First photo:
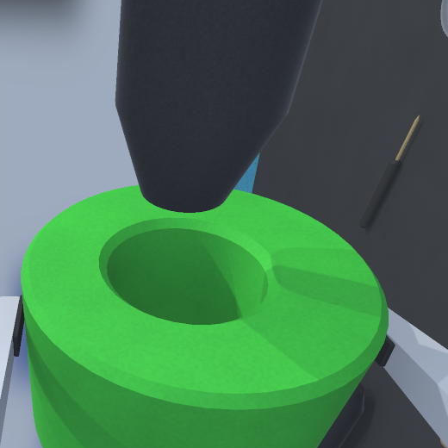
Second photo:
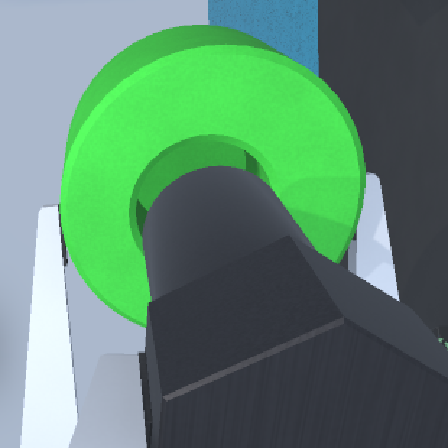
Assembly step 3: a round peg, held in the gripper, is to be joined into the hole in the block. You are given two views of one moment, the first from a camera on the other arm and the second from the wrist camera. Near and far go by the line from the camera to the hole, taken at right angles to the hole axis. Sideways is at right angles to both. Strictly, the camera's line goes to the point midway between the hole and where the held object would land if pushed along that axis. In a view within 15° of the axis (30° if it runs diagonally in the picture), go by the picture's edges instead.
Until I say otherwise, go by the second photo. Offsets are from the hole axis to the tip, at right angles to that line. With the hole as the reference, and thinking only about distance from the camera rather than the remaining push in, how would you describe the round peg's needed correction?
Further from the camera
